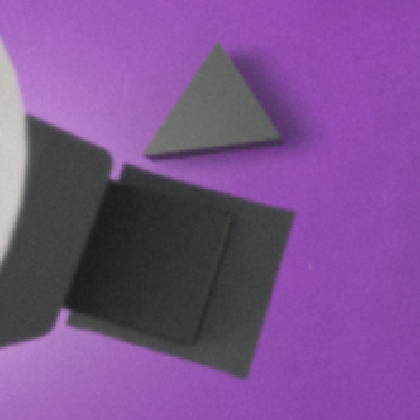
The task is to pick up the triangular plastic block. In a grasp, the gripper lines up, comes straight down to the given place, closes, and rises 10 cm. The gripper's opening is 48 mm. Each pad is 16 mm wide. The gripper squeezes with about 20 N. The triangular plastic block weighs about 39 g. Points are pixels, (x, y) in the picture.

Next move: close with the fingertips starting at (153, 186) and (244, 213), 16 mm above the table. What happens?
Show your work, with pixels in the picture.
Way in: clear.
Between the pads: nothing. They close 9 mm to the side of it.
Answer: The fingers miss it, and close on air.
